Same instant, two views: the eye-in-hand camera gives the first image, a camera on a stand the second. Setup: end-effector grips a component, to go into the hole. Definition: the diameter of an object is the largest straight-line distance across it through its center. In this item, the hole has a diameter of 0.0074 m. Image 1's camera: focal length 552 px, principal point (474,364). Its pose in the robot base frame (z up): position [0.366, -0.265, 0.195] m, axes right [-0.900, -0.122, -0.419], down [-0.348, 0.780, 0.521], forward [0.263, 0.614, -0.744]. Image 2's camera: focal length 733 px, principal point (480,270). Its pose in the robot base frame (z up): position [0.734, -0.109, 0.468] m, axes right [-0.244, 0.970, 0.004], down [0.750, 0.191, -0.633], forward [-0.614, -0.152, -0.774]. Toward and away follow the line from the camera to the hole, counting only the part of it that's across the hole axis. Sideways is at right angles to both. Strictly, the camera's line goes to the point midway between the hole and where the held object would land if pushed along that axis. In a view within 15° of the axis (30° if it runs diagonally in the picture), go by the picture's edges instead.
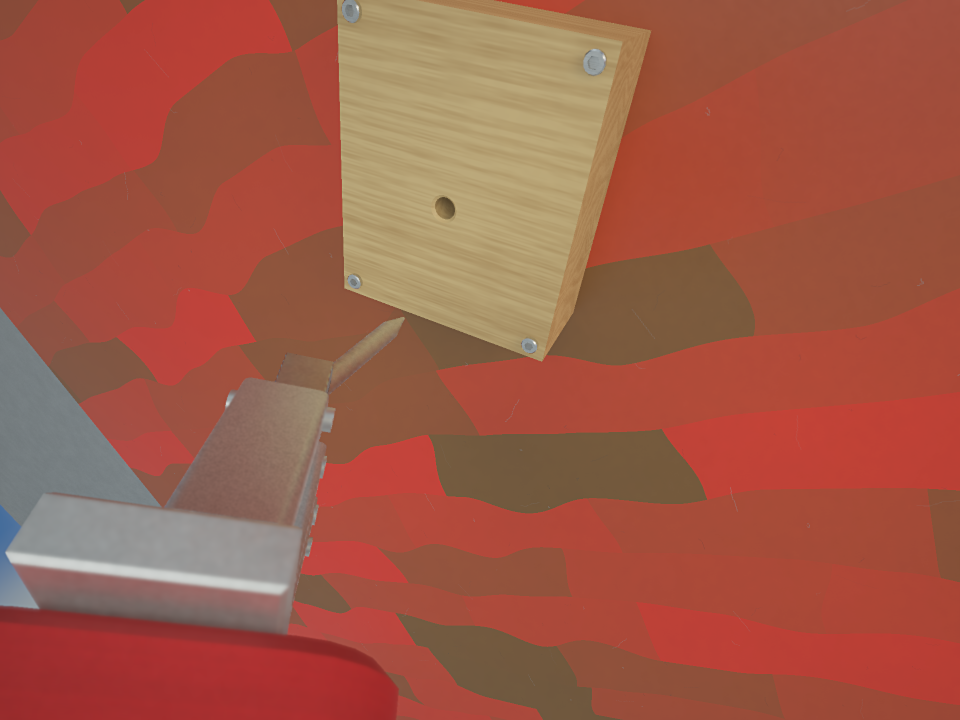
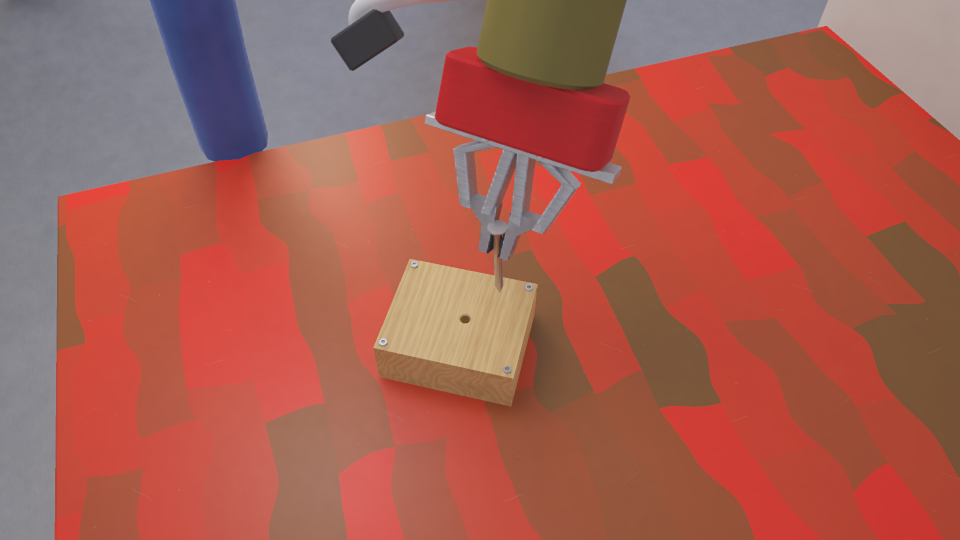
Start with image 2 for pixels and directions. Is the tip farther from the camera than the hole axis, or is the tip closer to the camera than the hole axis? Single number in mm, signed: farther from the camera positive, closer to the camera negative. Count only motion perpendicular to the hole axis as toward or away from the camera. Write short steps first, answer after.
Image 2: tip at (499,292), hole at (465,318)
Image 1: tip at (403,318), hole at (443,209)
Let g be the gap along the axis, d the offset away from image 2's camera, and s the offset to the right in image 2
s ≈ 23.8 mm
In image 2 it looks 17.3 mm out along the axis: 0.58 g + 0.81 d - 0.03 s = 17.3
In image 1 it looks 28.1 mm out along the axis: 0.55 g - 0.72 d + 0.43 s = 28.1
Solving: g = 31.8 mm, d = -0.5 mm
Answer: -0.5
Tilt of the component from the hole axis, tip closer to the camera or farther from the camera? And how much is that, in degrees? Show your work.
If it were straight, the component would be seen about 38° from end-on
It's seen about 39° from end-on
Its rear end leans 39 - 38 = 1° farther from the camera, so its tip points closer to the camera
Answer: closer, 1°
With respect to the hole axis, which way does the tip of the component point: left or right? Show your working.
Tip at (499,292)
50 mm back along its center line: (497,243)
If it were straight, that would be at (501,244)
The difference has a component of 3.4 px left
At about 1.59 px/mm, that's 3.4 / 1.59 = 2.1 mm
Its rear end leans asin(2.1 / 50) = 2° that way, so its tip points right
Answer: right
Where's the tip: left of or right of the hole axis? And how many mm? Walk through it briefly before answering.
Tip at (499,292), hole at (465,318)
Gap along the axis ≈ 31.9 mm
Pushed straight in, it lands at (498,319)
Its miss has a component of 33.2 px right
Scale that way ≈ 1.39 px/mm
Offset = 33.2 / 1.39 = 23.9 mm
Answer: right, 23.9 mm
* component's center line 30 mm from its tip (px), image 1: (346,365)
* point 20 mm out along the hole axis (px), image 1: (412,229)
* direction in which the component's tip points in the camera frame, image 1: [0.41, -0.49, 0.77]
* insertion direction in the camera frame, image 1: [0.42, -0.52, 0.74]
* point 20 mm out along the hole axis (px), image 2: (464,302)
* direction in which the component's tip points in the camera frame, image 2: [0.04, 0.65, 0.76]
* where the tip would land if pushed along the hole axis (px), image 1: (450,276)
